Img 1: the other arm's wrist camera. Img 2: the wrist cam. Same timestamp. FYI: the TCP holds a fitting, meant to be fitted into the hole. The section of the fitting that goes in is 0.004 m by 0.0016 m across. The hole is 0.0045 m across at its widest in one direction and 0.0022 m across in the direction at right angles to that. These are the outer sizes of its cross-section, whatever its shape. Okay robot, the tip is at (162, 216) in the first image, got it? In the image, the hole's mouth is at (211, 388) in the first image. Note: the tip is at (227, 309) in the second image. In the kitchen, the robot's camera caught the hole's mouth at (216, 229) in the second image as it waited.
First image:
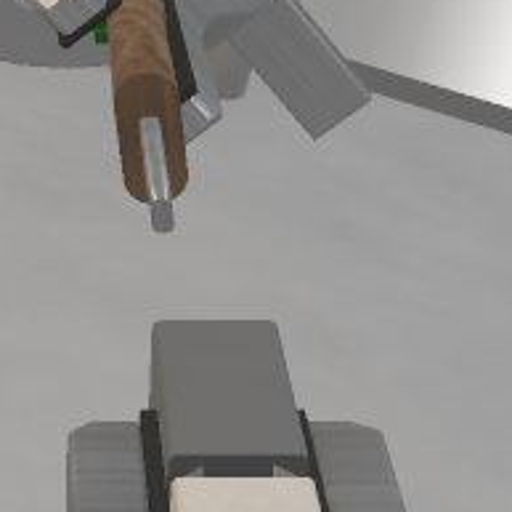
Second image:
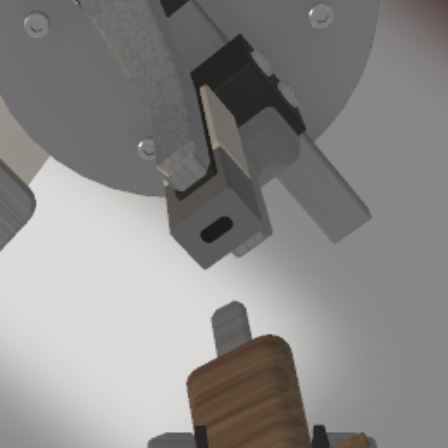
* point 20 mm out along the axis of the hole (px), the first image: (183, 222)
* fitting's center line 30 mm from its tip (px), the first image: (136, 41)
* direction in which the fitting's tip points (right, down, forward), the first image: [0.00, 0.47, -0.88]
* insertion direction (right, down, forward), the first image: [0.00, 0.47, -0.88]
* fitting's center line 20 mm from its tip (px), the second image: (248, 419)
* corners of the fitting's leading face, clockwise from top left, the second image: (213, 311), (236, 299), (241, 306), (218, 318)
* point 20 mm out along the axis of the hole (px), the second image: (232, 312)
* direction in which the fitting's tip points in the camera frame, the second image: [-0.02, -0.49, 0.87]
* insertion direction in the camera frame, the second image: [-0.02, -0.49, 0.87]
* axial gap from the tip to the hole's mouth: 21 mm
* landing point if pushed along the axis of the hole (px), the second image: (211, 221)
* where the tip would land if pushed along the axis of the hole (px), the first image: (187, 391)
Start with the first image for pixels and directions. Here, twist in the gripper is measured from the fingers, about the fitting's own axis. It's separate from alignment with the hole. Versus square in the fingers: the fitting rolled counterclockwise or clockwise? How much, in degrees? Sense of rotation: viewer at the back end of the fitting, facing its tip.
counterclockwise, 32 deg
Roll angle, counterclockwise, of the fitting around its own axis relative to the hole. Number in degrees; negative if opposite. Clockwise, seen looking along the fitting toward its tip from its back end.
-8
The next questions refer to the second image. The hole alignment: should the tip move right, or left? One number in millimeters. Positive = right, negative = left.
1
